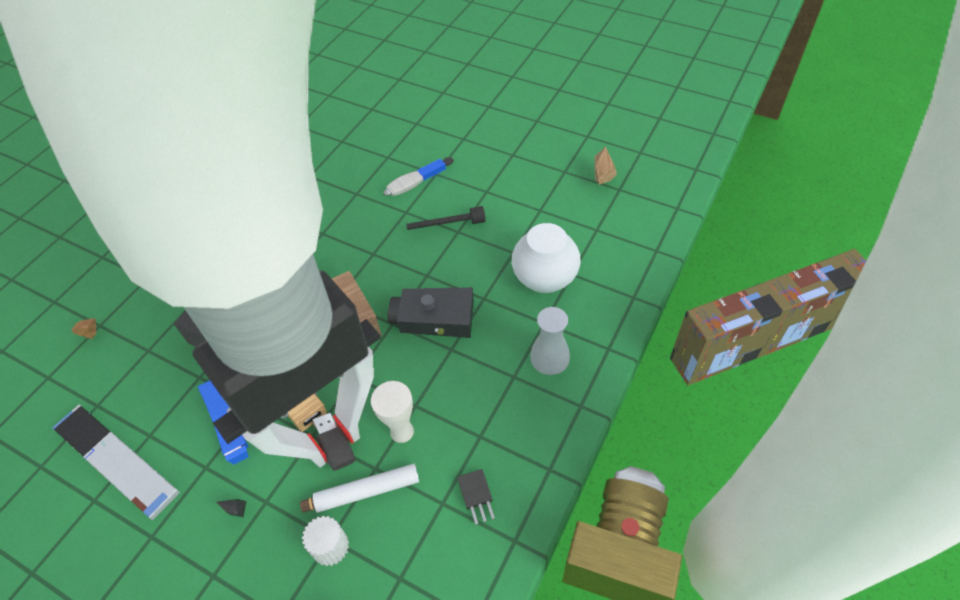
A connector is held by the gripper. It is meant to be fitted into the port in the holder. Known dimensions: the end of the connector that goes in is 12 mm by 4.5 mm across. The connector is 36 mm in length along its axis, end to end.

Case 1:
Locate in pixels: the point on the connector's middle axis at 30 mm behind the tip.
(340, 456)
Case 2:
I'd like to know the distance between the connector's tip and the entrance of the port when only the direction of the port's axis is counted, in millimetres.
3.3 mm
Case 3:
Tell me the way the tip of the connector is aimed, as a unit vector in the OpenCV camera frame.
[-0.50, -0.73, 0.46]
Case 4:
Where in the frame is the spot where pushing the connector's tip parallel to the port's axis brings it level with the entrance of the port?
(318, 414)
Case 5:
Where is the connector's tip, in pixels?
(321, 417)
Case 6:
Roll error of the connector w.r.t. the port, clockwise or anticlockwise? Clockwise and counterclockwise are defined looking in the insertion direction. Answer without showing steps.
clockwise
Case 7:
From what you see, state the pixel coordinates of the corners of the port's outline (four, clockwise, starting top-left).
(303, 422), (319, 410), (321, 414), (305, 426)
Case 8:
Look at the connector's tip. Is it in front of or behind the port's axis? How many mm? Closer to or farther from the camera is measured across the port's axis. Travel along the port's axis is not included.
behind, 0.8 mm
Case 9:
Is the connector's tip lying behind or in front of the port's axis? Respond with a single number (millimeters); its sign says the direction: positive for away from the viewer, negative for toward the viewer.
0.8
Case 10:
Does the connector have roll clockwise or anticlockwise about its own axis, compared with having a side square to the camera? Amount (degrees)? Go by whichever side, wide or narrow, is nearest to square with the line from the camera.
clockwise, 15°
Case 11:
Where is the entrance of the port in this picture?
(312, 418)
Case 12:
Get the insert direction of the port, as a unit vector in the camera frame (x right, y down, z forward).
[-0.67, -0.59, 0.46]
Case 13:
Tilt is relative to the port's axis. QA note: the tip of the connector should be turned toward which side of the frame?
Left
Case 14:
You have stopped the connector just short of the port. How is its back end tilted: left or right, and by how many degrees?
Left, 12°
